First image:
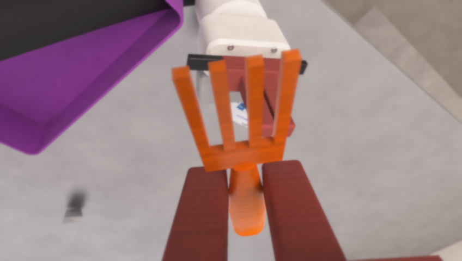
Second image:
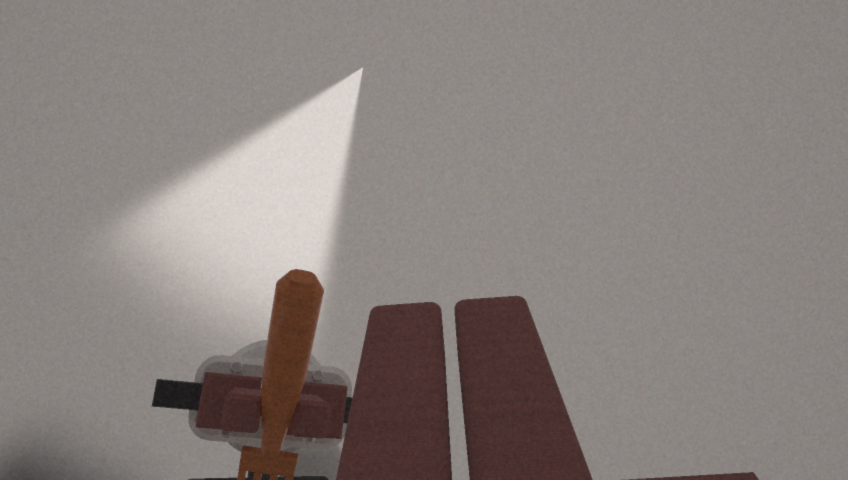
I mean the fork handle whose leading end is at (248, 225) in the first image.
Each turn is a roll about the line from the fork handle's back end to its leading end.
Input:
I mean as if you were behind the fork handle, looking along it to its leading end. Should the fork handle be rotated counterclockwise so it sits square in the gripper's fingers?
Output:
no

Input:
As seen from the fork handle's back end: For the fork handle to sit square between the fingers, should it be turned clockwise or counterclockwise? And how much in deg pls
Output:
clockwise, 5°
